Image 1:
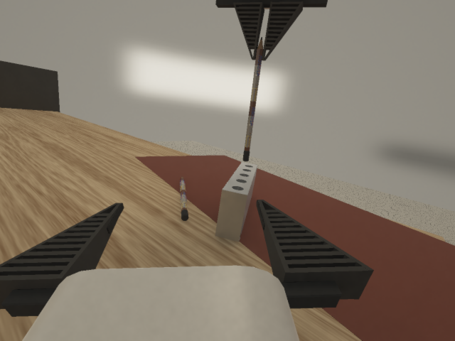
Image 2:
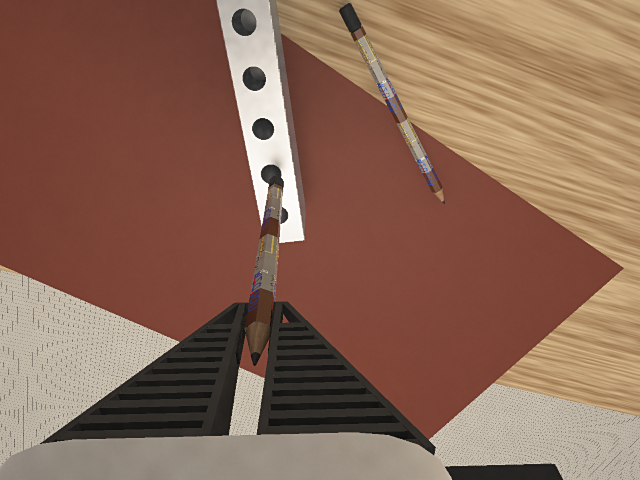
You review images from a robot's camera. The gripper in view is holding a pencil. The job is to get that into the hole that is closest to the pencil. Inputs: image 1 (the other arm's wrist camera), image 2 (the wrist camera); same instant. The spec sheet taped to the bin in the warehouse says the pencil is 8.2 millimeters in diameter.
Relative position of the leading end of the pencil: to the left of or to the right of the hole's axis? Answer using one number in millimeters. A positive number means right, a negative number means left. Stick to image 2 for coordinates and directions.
4
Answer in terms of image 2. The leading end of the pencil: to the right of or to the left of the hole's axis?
Right
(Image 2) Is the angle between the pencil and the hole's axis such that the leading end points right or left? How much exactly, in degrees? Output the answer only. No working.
Left, 1°
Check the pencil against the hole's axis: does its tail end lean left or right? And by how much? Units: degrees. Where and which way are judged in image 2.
Right, 1°
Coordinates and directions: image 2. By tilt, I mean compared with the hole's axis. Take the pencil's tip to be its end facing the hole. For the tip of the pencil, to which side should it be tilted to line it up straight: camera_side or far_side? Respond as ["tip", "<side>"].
["tip", "camera_side"]
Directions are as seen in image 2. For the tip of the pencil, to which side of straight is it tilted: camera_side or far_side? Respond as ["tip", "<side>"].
["tip", "far_side"]
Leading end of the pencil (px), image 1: (245, 161)
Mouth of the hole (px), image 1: (246, 170)
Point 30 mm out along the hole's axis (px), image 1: (250, 148)
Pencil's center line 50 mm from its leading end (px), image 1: (250, 123)
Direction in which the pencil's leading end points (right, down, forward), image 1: [-0.09, 0.94, 0.32]
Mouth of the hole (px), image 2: (271, 174)
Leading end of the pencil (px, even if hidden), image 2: (276, 182)
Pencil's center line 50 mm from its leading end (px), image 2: (272, 216)
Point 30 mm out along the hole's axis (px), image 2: (266, 195)
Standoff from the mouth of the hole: 12 mm
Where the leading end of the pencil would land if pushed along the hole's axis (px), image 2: (278, 174)
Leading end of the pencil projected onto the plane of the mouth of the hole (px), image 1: (244, 169)
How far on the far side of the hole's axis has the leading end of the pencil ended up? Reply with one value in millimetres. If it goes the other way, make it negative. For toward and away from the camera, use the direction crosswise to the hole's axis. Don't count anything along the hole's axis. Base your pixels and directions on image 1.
1
